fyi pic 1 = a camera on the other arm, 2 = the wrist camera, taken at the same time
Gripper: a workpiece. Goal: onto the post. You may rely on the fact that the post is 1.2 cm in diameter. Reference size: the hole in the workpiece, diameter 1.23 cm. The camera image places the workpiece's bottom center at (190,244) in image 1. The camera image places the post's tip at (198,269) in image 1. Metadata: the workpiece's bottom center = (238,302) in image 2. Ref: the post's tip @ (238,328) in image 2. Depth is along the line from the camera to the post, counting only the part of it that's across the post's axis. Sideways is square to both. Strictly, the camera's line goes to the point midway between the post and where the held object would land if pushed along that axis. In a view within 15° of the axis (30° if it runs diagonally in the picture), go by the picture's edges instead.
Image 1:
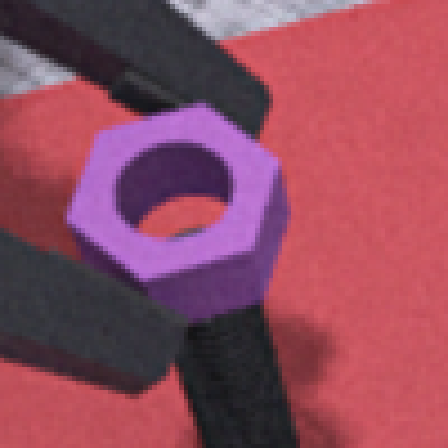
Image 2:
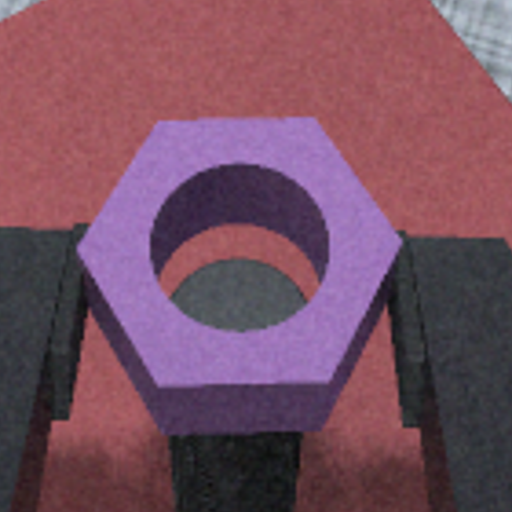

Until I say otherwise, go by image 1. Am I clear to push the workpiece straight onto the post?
Yes. It's lined up and straight, so guide it straight on.
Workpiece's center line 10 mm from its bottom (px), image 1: (174,190)
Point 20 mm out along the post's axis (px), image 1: (165,162)
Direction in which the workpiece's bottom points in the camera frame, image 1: [-0.05, 0.48, 0.87]
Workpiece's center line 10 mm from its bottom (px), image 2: (239,246)
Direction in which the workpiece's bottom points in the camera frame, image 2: [-0.02, 0.58, 0.81]
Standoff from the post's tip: 5 mm
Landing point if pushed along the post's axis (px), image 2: (238,328)
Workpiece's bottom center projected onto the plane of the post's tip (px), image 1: (198,269)

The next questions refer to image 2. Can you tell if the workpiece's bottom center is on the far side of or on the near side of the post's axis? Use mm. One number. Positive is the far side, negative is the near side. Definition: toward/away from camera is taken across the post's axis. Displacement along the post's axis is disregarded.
0
